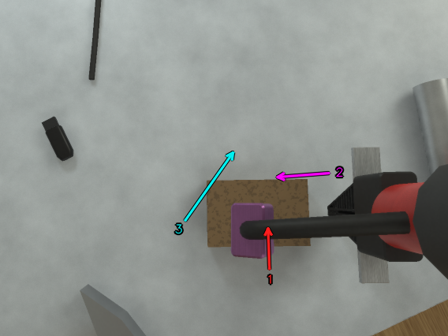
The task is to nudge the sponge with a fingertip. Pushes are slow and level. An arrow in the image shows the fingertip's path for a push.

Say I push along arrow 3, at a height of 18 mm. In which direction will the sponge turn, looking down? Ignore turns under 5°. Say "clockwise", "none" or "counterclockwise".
clockwise
